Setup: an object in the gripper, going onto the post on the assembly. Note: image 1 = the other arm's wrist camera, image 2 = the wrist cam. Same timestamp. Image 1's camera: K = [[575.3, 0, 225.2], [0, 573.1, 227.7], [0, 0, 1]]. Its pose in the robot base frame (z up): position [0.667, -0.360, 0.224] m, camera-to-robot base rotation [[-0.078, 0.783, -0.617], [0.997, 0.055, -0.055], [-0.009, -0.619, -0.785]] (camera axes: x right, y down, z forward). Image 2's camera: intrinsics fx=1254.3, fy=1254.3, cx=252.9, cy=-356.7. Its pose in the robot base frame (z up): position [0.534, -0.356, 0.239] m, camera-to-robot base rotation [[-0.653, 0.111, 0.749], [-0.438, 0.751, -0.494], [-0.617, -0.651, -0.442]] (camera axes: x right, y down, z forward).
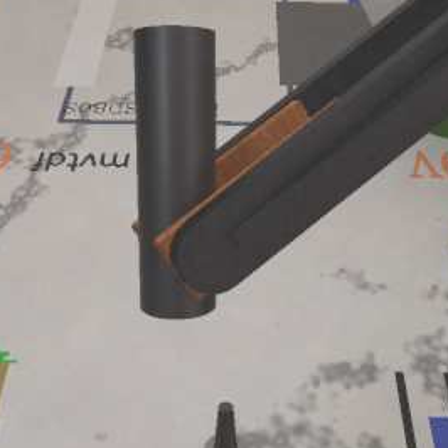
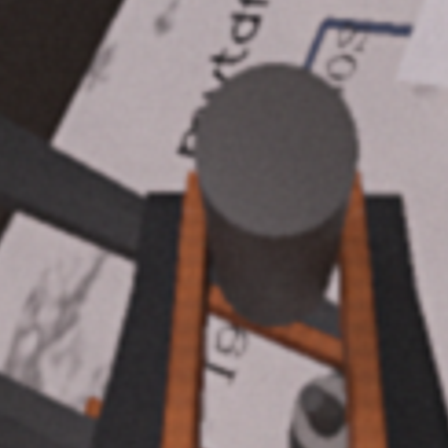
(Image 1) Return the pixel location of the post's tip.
(225, 406)

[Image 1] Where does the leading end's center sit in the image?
(178, 307)

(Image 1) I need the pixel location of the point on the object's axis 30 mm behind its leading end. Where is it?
(175, 98)

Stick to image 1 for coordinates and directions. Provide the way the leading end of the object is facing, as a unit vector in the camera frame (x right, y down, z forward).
[0.00, 0.98, 0.17]

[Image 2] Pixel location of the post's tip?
(310, 397)

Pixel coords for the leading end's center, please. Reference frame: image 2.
(273, 259)

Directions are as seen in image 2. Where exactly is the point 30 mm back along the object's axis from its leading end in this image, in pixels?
(275, 178)

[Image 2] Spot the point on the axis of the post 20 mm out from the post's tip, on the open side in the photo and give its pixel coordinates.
(267, 349)

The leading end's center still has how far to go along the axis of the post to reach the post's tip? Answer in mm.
20.2 mm

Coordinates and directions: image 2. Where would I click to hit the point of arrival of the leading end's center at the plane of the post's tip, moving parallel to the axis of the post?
(315, 316)

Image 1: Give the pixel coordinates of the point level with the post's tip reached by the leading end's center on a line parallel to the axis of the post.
(182, 416)

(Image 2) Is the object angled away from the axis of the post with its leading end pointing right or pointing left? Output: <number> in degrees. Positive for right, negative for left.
-12

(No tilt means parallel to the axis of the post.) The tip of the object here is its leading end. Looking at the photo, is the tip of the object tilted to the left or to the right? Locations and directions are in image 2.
To the left.

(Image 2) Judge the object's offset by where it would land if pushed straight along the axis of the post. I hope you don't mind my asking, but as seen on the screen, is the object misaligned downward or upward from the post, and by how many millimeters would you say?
Upward, 7.2 mm

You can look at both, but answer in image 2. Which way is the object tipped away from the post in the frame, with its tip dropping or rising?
rising

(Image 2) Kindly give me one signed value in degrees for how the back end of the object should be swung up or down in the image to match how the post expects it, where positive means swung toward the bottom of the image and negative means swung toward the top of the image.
-5°

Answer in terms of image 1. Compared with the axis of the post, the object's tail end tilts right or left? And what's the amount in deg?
right, 1°

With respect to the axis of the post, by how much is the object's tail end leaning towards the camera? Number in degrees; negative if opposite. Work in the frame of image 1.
-13
